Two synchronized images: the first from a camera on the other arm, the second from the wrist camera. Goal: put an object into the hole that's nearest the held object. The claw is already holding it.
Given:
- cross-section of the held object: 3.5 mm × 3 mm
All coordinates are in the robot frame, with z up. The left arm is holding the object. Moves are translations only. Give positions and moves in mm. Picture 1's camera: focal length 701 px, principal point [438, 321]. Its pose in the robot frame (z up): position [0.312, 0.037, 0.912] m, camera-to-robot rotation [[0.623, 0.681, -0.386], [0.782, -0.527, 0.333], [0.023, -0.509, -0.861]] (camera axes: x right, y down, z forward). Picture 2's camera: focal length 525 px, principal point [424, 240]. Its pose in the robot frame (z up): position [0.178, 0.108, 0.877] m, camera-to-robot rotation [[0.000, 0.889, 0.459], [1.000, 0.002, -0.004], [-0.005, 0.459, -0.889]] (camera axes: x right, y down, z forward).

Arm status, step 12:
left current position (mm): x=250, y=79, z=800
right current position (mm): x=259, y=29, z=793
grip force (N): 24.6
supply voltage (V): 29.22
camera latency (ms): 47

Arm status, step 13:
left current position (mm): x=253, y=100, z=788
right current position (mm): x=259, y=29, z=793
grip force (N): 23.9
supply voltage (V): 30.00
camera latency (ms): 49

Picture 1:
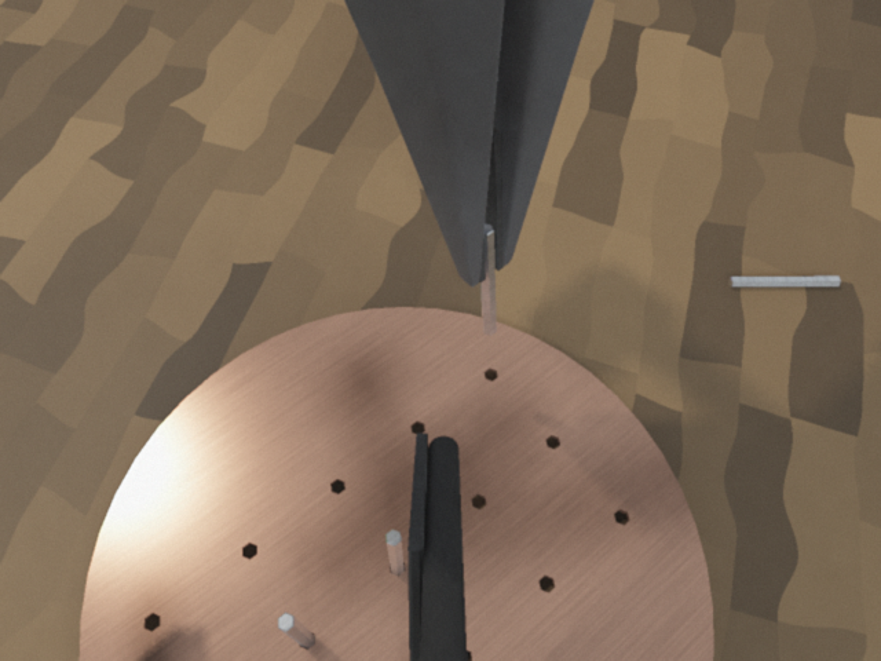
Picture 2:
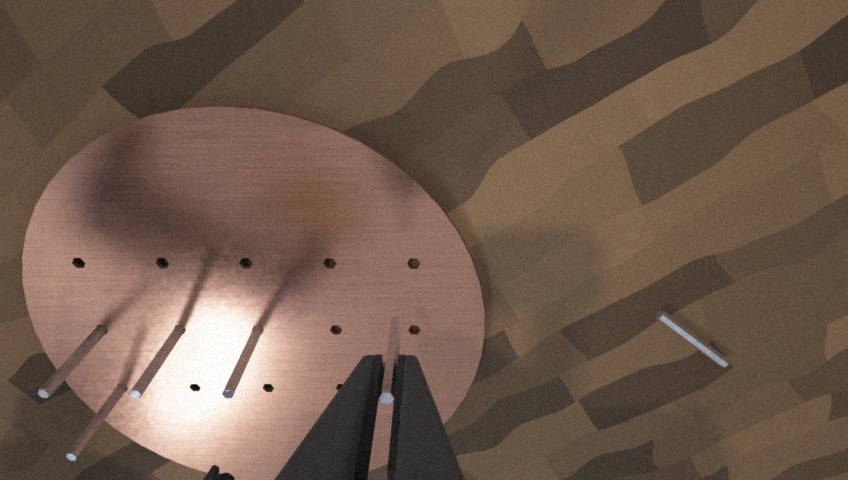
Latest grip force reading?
23.9 N
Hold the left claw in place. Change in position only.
x=0, y=0, z=0
